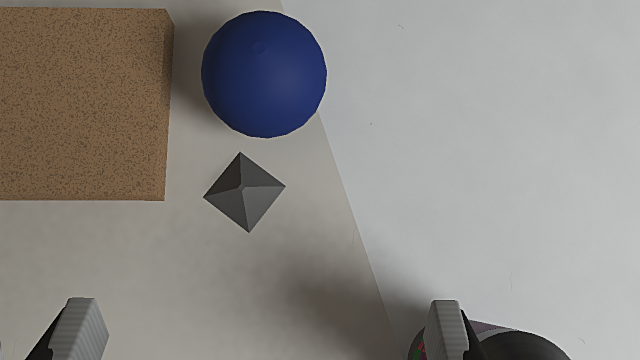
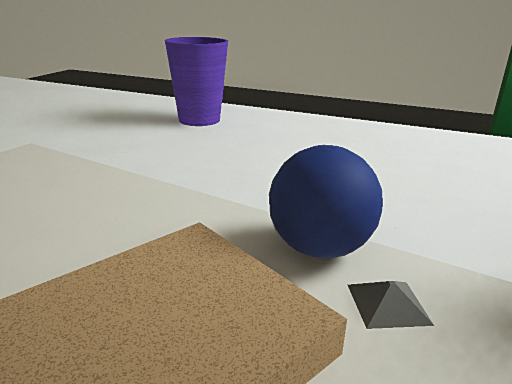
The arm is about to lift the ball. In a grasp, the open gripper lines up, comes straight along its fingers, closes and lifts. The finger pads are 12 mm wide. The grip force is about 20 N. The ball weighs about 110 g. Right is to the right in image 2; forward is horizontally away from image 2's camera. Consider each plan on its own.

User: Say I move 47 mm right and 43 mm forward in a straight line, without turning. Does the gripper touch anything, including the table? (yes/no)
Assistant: no

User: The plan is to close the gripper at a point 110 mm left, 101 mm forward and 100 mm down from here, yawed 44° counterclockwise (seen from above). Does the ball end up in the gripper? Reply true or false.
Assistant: false

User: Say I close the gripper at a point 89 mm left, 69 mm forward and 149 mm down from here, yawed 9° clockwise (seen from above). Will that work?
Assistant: Yes.

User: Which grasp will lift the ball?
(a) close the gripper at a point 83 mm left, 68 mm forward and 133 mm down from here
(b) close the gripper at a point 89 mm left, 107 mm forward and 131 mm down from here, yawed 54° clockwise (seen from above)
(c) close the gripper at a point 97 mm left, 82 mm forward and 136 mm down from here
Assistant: (c)

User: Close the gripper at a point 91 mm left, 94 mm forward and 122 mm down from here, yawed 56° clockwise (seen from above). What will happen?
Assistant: It slips out of the fingers as they lift.

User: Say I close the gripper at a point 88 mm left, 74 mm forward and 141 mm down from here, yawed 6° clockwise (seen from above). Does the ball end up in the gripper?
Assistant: Yes
